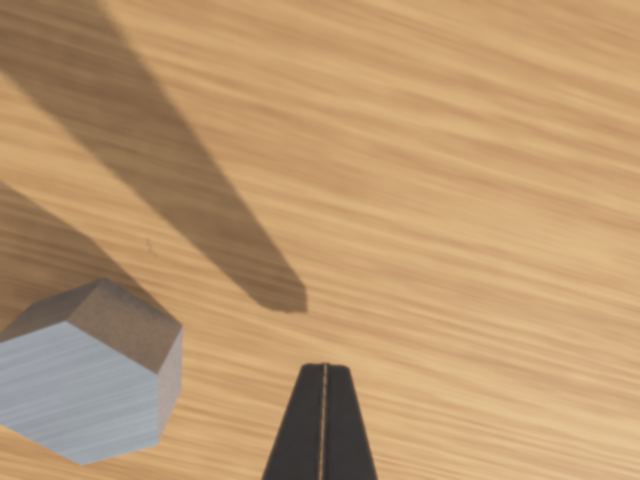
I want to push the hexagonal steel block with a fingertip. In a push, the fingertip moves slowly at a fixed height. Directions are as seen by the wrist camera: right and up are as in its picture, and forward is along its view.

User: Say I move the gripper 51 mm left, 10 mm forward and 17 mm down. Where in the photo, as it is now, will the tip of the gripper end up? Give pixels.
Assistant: [117, 428]

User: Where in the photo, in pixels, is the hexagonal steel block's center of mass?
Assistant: [93, 372]

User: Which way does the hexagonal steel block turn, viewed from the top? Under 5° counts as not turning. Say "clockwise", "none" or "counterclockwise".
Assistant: clockwise
